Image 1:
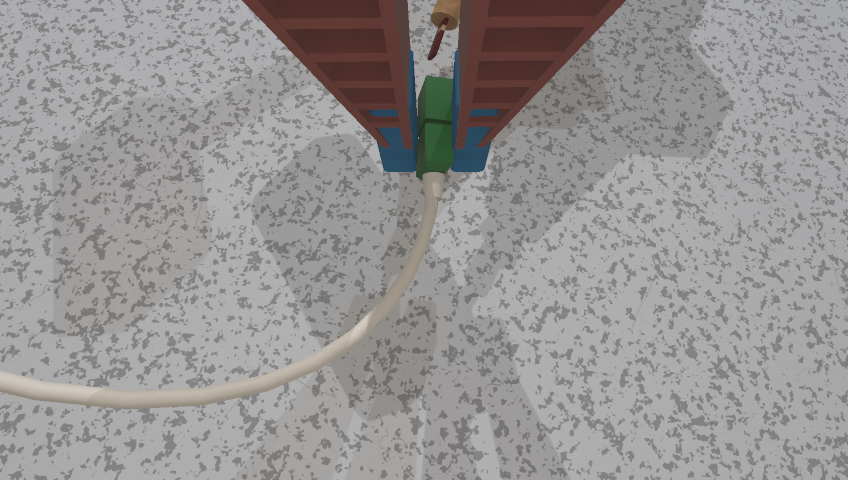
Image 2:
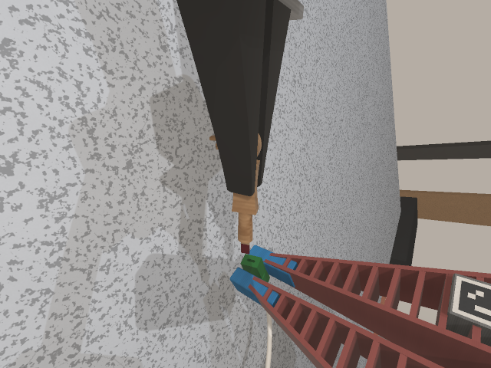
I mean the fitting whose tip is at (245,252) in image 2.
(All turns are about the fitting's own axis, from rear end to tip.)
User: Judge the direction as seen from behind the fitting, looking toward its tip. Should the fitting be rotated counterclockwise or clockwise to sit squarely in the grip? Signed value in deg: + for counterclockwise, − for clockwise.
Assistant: -8.8
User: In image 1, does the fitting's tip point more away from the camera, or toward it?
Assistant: toward
